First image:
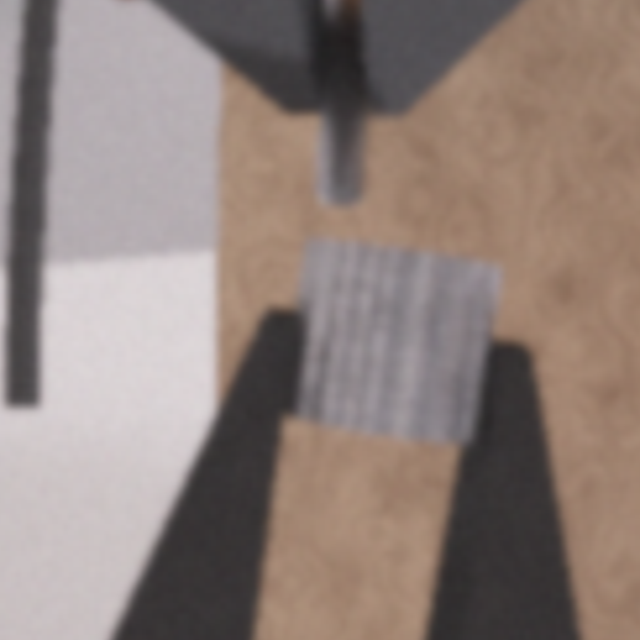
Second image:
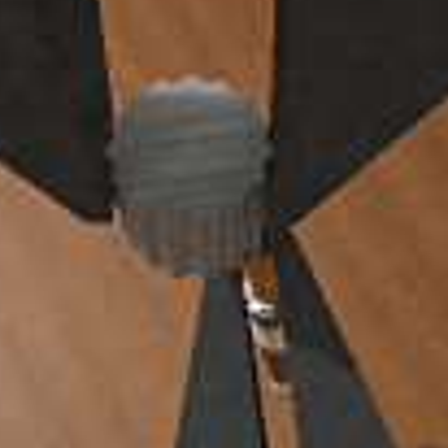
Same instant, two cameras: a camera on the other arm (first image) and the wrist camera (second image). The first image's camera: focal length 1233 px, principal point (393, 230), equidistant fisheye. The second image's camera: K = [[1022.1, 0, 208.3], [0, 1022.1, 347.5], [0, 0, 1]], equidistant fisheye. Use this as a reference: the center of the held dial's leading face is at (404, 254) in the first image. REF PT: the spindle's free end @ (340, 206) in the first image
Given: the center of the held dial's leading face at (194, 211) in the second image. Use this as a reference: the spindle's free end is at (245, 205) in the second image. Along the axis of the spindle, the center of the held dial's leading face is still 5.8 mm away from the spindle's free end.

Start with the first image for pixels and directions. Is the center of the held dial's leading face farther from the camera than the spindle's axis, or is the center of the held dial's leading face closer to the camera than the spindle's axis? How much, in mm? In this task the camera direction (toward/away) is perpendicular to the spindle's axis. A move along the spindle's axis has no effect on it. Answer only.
2.3 mm closer

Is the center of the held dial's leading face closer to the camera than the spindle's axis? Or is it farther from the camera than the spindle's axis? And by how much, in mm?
2.3 mm closer

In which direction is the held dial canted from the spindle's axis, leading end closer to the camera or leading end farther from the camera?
closer

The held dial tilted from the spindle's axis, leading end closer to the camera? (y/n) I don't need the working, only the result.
yes

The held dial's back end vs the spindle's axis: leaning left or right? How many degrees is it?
6.2 degrees left

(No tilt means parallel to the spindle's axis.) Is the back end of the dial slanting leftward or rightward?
It slants leftward.
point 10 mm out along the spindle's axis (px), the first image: (336, 290)
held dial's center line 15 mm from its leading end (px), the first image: (385, 383)
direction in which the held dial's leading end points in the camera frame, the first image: [0.15, -0.99, 0.07]
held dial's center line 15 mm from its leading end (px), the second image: (190, 162)
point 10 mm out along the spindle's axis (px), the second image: (239, 181)
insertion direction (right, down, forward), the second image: [0.12, 0.22, 0.97]
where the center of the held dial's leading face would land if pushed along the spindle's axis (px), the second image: (199, 224)
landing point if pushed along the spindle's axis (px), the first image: (405, 205)
